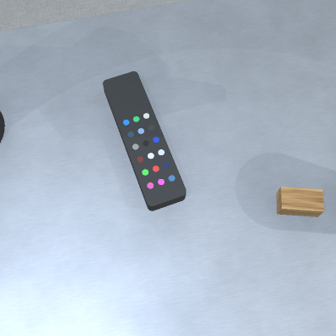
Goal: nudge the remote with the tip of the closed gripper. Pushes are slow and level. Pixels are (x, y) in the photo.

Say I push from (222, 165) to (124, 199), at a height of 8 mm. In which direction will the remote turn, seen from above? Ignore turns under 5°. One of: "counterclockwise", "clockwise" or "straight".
clockwise
